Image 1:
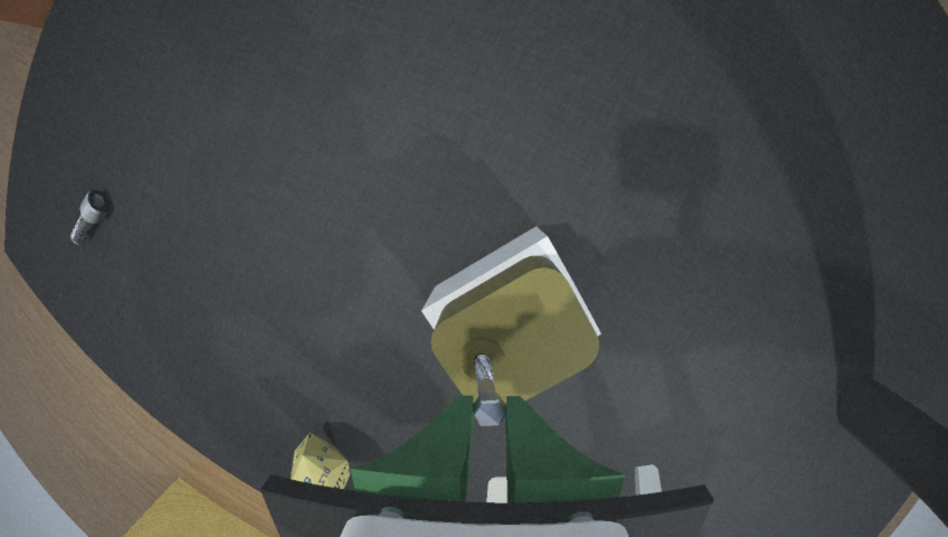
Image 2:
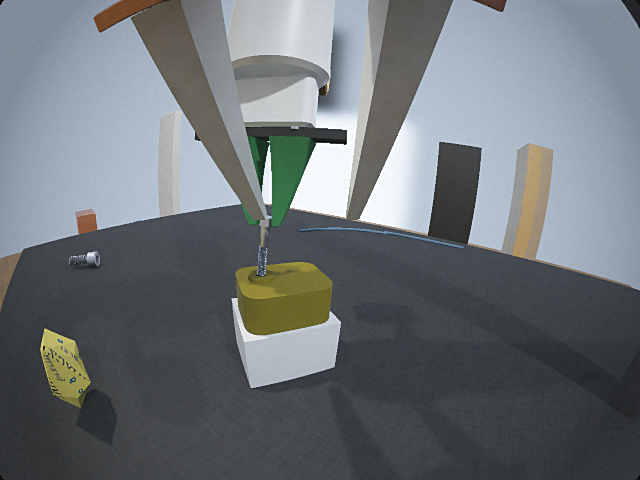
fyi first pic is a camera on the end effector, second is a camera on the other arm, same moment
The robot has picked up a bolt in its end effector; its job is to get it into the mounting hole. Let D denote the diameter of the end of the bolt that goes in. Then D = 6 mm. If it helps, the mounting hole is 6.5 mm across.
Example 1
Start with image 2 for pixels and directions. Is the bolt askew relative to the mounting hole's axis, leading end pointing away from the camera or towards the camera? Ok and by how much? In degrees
Away, 1.4°

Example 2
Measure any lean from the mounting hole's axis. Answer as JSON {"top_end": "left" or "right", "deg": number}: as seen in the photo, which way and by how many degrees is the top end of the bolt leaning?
{"top_end": "right", "deg": 5.1}

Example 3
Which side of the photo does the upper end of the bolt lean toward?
The right.

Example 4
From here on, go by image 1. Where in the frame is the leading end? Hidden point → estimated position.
[482, 361]

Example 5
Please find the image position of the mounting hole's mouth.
[482, 360]

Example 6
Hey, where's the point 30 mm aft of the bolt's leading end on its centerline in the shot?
[488, 400]

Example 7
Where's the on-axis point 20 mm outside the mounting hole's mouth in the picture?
[480, 385]

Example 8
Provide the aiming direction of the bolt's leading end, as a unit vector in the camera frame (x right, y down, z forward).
[-0.04, -0.20, 0.98]

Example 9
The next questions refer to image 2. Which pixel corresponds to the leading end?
[261, 273]

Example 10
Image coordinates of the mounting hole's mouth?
[261, 274]

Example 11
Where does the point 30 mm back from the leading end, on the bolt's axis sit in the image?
[265, 230]

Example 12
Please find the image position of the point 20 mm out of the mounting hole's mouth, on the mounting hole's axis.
[260, 245]

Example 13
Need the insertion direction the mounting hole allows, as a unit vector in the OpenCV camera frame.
[-0.07, 0.96, 0.29]

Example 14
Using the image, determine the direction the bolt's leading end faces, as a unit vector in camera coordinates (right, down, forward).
[-0.16, 0.94, 0.29]

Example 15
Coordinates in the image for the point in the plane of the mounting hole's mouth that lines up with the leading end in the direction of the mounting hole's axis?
[261, 274]

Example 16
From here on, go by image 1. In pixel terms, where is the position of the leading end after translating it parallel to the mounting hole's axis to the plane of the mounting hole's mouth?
[482, 360]
